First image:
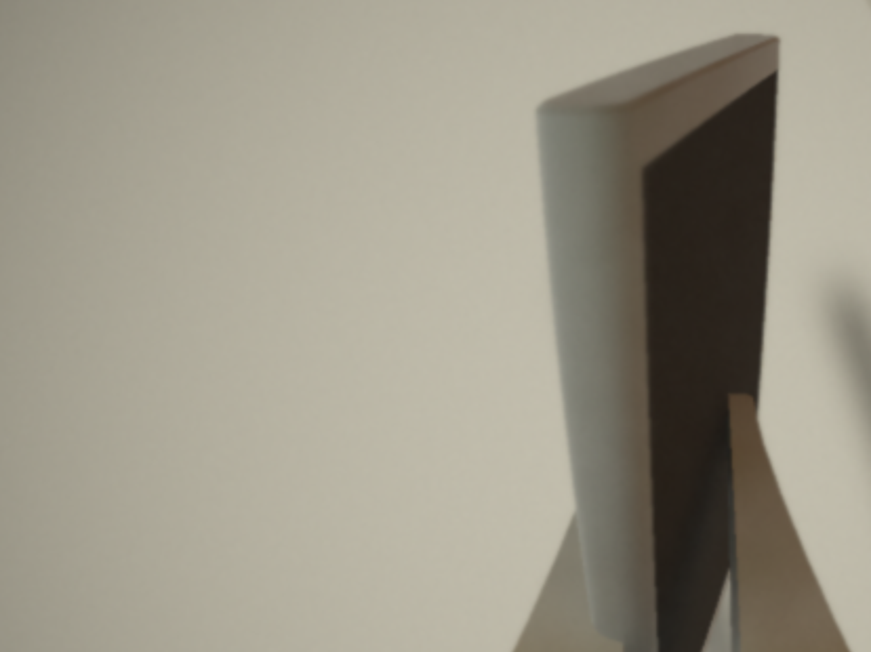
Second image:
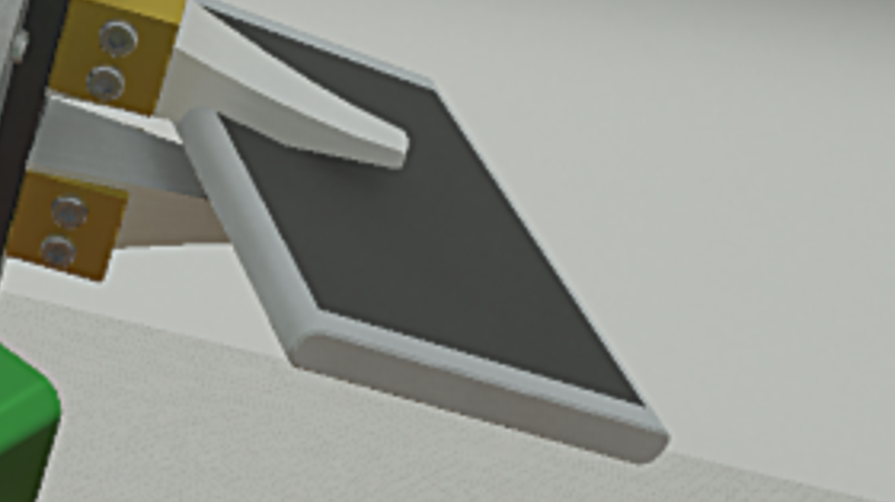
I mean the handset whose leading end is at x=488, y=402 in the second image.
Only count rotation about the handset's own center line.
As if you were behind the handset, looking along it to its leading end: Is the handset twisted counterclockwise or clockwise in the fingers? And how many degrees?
counterclockwise, 16°
